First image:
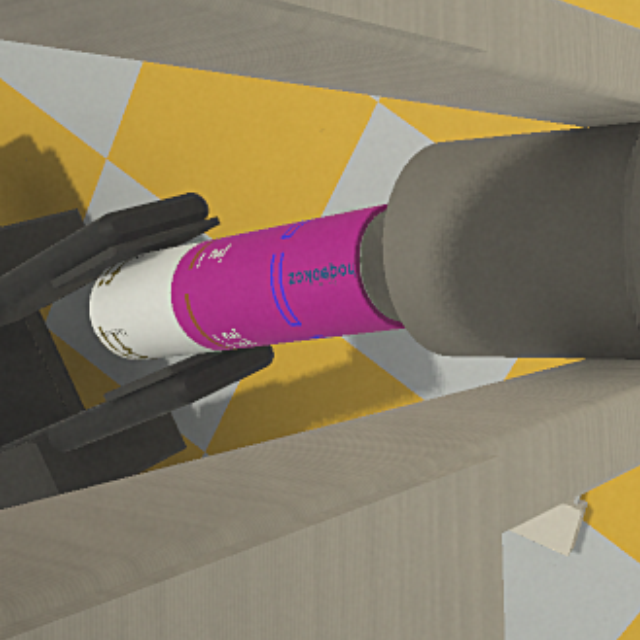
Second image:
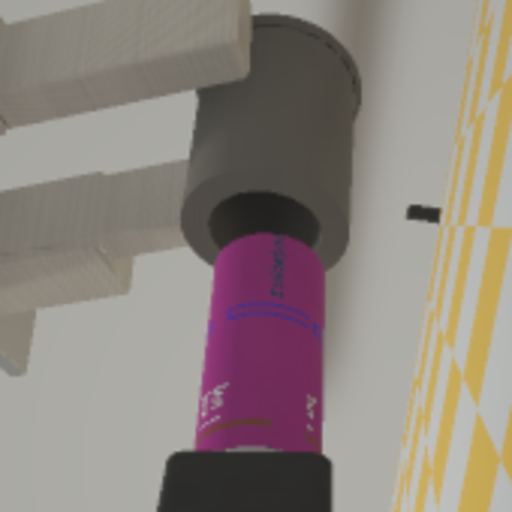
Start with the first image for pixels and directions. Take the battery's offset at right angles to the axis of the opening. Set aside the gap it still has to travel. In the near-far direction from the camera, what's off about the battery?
It's too far from the camera.
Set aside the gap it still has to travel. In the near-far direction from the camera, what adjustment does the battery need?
Move it nearer the camera.
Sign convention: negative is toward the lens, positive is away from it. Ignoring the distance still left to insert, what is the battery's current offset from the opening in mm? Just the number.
2.8
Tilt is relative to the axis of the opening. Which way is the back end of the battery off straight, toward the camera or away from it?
Away from the camera, by 3.4°.
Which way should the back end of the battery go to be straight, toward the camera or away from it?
Toward the camera, by 3.4°.
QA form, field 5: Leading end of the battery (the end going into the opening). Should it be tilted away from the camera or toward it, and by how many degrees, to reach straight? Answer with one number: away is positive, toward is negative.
3.4°
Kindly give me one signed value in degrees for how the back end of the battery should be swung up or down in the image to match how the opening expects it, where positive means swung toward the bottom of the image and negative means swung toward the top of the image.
-5.6°
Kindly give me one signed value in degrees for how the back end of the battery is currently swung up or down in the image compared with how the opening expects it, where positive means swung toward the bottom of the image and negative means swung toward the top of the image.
+5.6°
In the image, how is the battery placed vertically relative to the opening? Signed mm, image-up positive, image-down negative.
-2.4 mm
